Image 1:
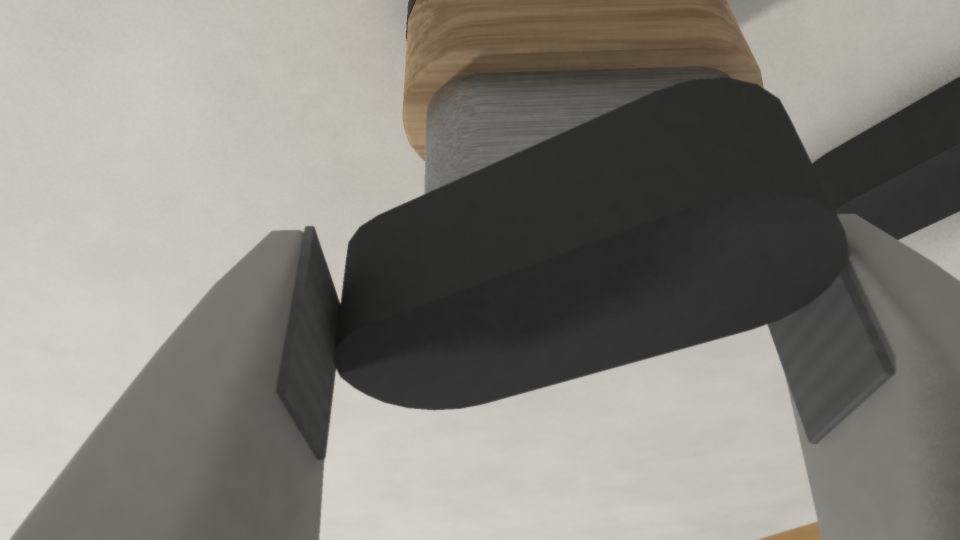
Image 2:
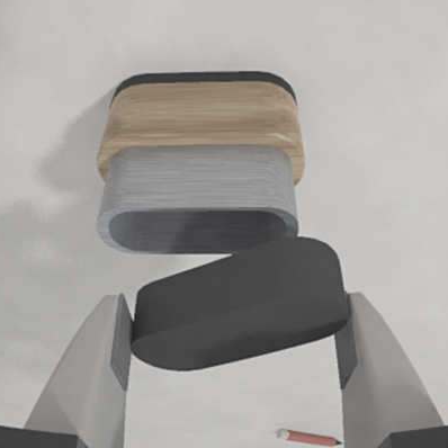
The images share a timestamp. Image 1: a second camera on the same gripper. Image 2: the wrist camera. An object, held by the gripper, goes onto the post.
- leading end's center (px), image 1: (550, 217)
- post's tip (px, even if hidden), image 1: (601, 218)
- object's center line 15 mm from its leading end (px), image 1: (564, 323)
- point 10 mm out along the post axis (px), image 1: (612, 274)
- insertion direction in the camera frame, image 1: [-0.04, -0.80, 0.60]
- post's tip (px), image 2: (196, 232)
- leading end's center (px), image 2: (233, 284)
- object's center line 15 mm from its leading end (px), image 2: (233, 338)
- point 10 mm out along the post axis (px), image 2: (194, 266)
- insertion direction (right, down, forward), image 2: [0.02, -0.72, 0.69]
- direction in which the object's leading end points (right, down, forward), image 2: [0.02, -0.72, 0.70]
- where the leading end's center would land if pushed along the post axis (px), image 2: (233, 256)
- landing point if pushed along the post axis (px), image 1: (543, 167)
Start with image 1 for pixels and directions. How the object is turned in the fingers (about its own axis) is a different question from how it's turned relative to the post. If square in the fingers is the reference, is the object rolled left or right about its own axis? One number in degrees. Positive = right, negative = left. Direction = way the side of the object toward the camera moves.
-29.9
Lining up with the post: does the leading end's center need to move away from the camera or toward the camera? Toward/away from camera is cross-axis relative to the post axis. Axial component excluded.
away
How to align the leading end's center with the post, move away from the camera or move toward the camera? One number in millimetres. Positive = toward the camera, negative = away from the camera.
-12
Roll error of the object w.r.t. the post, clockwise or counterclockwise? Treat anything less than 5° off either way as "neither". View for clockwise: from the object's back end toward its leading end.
counterclockwise
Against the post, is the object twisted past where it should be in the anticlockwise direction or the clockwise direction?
anticlockwise
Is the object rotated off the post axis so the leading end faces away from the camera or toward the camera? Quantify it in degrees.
toward, 0.4°
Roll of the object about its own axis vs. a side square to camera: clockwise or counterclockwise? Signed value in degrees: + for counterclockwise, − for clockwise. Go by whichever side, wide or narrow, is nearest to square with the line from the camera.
20.6
